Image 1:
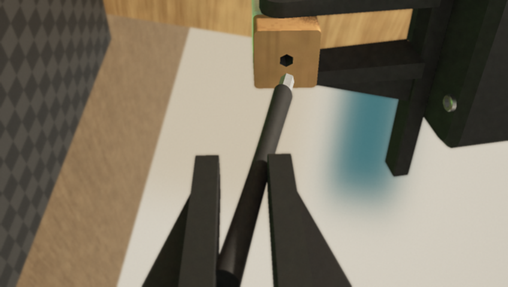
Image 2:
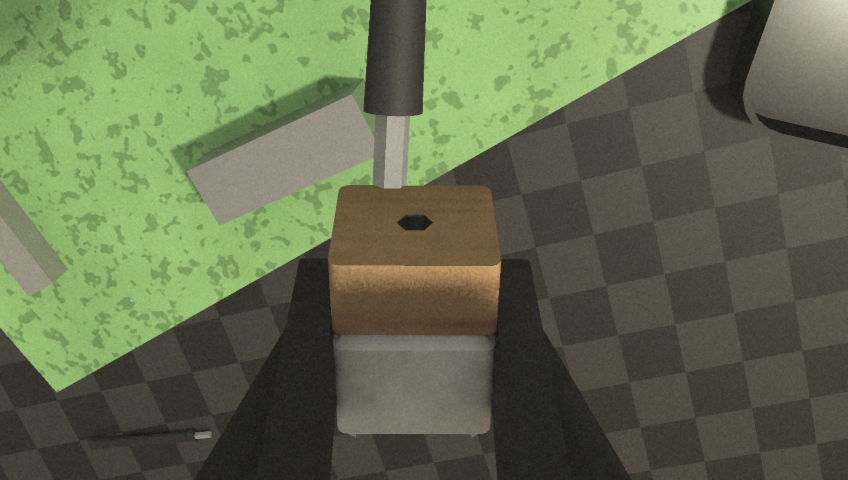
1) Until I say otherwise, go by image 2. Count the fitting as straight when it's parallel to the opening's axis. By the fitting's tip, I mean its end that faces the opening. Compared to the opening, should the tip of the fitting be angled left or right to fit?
Right.
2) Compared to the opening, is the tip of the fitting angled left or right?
Left.
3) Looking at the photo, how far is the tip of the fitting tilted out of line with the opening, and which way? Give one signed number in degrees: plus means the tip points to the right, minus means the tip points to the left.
-3.3°
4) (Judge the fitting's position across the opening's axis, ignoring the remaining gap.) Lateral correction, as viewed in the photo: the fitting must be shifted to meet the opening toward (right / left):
Right
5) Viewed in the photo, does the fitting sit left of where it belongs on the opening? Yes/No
Yes
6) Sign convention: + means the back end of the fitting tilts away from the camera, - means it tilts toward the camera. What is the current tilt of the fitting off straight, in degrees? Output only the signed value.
+13.3
